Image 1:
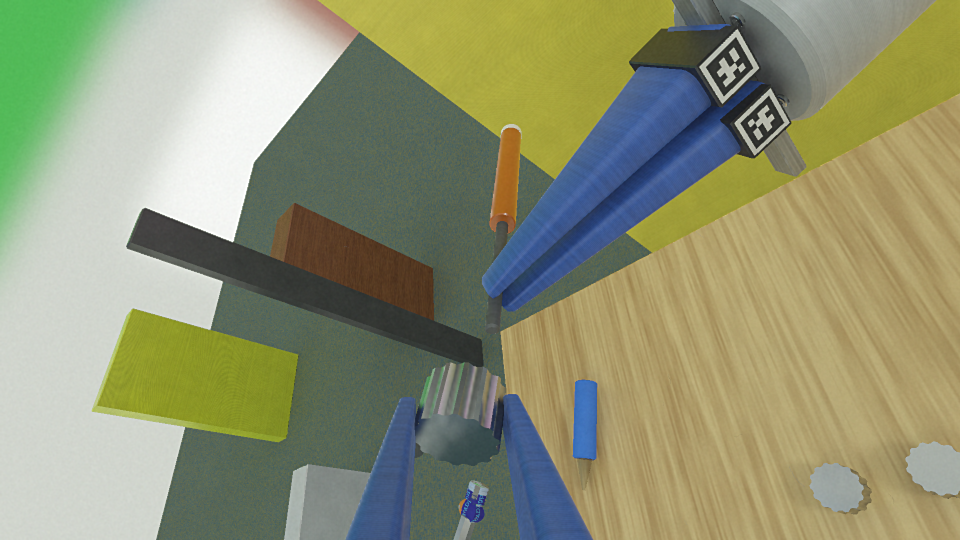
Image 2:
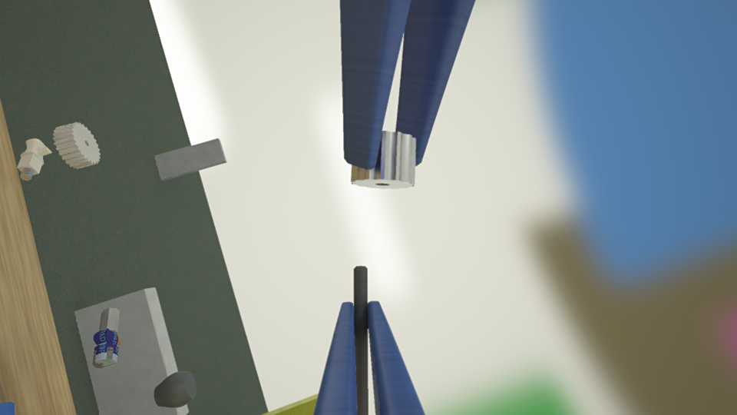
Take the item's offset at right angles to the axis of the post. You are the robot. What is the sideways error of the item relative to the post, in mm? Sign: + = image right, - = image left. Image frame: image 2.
+8 mm
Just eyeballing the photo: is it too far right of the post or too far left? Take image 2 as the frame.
It's too far right.
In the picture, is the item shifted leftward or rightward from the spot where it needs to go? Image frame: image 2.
It's shifted rightward.
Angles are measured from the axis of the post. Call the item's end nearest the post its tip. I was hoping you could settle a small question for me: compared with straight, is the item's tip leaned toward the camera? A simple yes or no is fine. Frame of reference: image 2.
Yes
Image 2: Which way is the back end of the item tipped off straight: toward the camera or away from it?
The back end is tipped away from the camera.
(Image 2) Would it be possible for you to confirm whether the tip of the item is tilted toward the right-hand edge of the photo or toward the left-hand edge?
It is tilted toward the left-hand edge.
